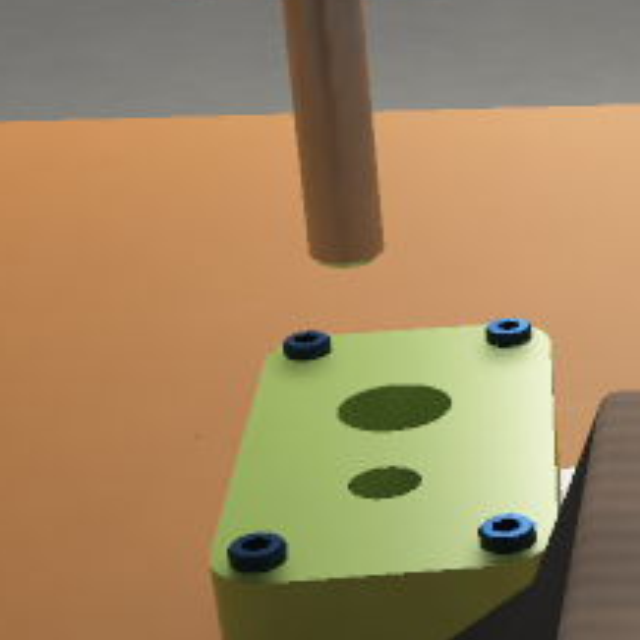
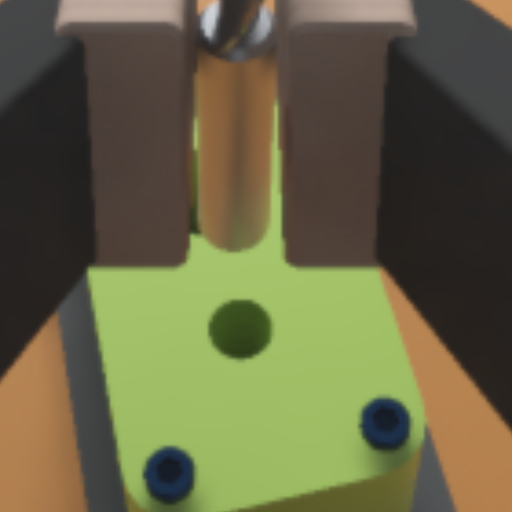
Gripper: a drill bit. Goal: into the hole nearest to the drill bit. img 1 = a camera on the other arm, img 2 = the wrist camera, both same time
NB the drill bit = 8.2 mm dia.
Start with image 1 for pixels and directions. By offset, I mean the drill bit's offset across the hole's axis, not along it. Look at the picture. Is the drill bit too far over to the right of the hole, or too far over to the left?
left
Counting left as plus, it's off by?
1.2 mm
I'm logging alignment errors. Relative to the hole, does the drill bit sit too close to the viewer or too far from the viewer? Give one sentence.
It sits too close to the viewer.
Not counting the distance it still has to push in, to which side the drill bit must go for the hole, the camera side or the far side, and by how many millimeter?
To the far side, 2.0 mm.
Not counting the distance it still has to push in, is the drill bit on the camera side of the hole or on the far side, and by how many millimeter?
On the camera side, 2.0 mm.
